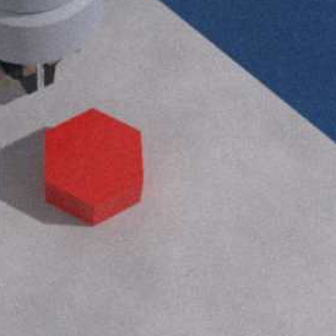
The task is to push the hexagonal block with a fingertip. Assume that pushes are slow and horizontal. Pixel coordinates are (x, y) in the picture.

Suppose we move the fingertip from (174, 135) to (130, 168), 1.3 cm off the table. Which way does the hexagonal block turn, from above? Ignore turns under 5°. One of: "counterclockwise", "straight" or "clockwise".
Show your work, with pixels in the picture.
In the picture, it goes mostly left.
The center of mass is at (92, 166).
The push's line passes below the center of mass.
Pushing left, below the center of mass, turns it clockwise.
Answer: clockwise
